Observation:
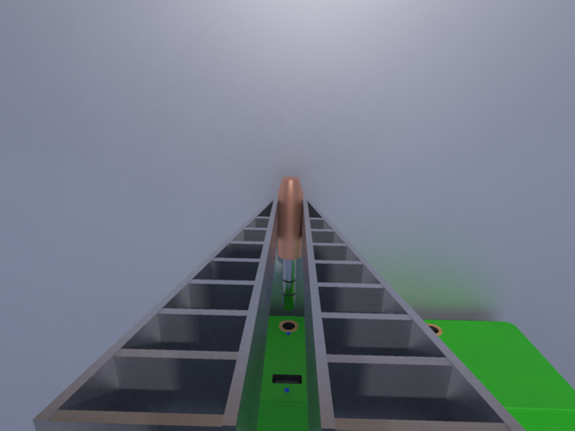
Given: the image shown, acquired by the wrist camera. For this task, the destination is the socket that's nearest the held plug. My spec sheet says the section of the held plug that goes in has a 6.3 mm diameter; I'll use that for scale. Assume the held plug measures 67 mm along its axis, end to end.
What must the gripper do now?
It's lined up and straight, so slide it straight in.
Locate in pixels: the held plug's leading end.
(288, 308)
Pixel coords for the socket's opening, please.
(288, 326)
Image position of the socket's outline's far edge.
(288, 322)
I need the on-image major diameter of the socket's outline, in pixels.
13 px
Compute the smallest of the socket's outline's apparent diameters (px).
8 px
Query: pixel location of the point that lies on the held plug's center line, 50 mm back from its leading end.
(290, 214)
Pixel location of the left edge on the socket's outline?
(282, 325)
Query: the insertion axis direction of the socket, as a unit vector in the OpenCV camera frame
[-0.01, 0.94, 0.34]
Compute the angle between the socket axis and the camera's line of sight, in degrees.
53 deg
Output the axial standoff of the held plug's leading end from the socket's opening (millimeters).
10.6 mm
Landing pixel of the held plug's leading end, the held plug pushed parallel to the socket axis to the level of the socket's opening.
(288, 326)
